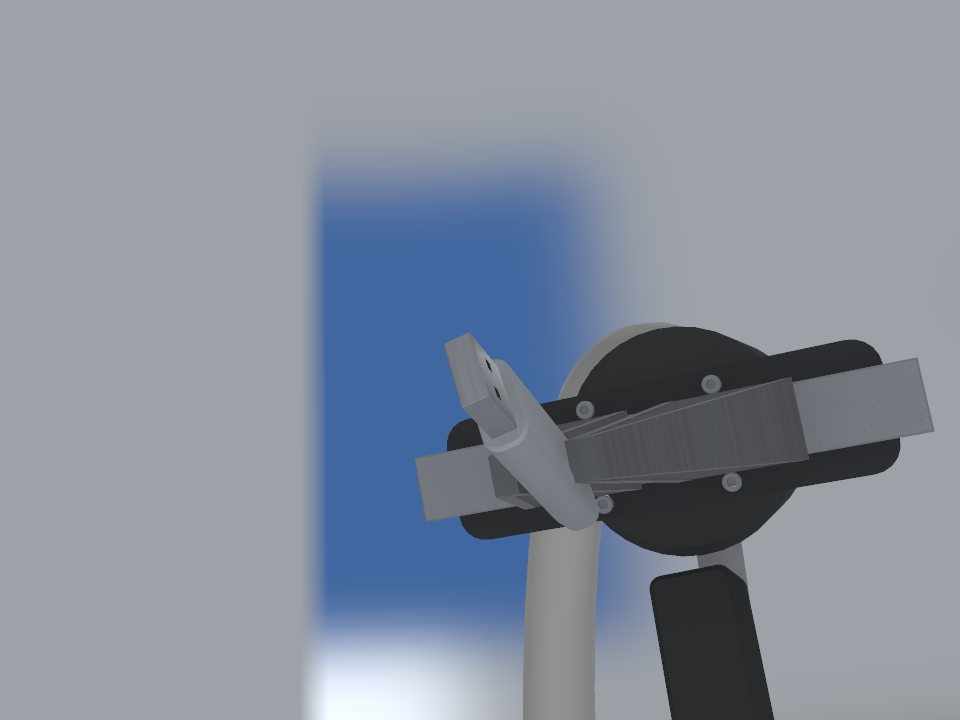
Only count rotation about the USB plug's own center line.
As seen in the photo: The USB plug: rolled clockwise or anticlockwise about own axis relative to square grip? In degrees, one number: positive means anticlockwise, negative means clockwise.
14
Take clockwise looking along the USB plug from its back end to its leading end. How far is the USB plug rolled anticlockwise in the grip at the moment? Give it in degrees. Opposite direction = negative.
-14
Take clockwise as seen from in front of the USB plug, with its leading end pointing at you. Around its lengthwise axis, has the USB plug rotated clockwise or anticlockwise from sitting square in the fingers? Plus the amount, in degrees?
14° anticlockwise
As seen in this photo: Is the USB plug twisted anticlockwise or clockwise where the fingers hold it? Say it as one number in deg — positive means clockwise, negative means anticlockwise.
-14
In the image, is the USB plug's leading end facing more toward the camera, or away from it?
toward
